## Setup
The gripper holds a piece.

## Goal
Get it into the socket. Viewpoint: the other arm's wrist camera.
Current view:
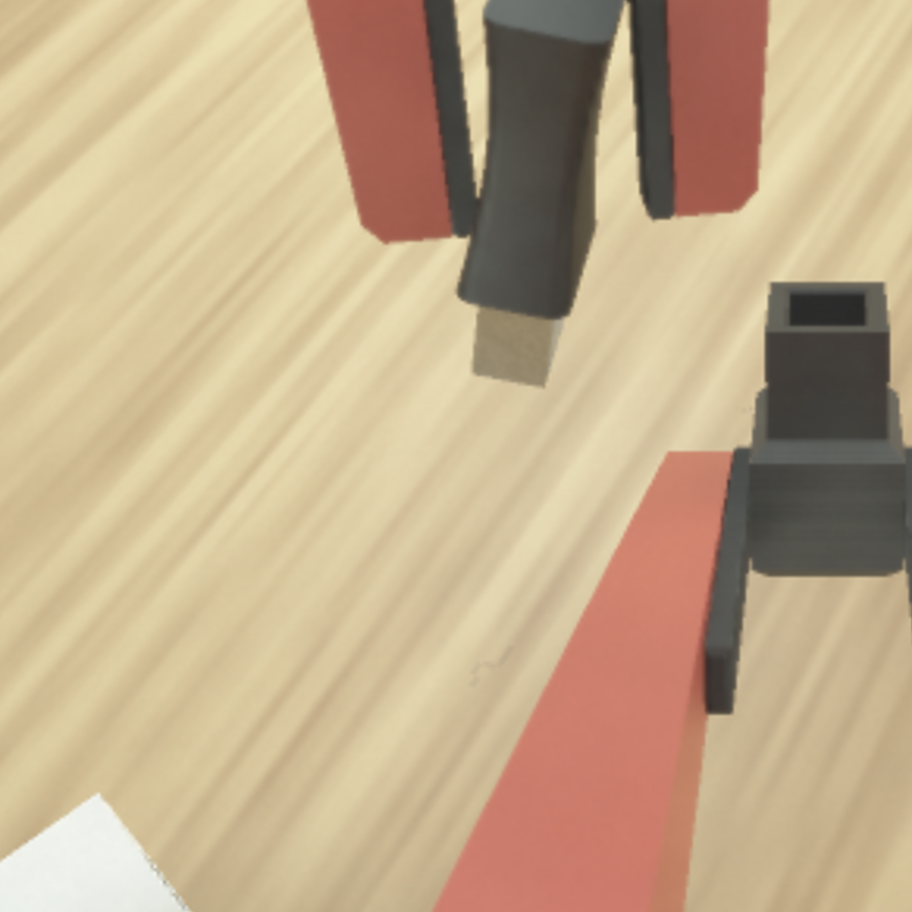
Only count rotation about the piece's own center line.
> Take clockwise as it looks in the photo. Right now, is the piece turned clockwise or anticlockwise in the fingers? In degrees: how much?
15° clockwise

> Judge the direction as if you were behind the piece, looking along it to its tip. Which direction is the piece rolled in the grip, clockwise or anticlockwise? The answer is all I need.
Clockwise

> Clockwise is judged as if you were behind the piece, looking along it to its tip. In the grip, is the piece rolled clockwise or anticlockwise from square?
Clockwise
